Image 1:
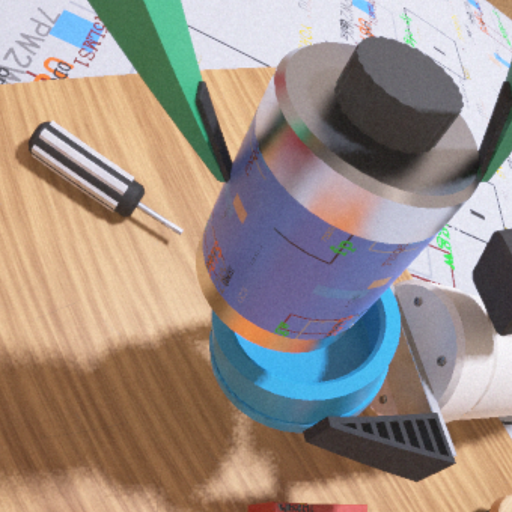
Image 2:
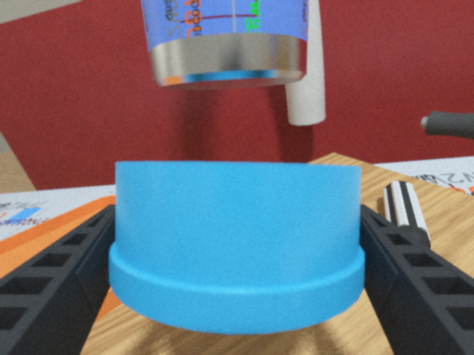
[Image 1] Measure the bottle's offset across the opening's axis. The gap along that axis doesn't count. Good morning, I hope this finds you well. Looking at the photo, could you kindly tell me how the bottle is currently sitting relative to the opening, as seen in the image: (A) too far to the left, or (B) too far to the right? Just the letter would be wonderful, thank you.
A
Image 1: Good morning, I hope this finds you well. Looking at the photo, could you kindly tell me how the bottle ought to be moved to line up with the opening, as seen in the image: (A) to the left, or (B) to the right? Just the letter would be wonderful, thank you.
B
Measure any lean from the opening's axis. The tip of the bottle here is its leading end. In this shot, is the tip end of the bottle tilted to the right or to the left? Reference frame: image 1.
It's tilted to the left.
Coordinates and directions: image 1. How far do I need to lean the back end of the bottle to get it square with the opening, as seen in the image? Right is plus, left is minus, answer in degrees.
-16°
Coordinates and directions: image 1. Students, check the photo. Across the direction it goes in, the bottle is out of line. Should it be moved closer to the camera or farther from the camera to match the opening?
Farther
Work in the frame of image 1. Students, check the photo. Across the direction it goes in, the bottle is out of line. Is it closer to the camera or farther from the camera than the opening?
Closer
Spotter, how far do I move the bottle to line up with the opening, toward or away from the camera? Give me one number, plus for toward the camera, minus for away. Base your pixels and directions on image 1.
-8.6 mm
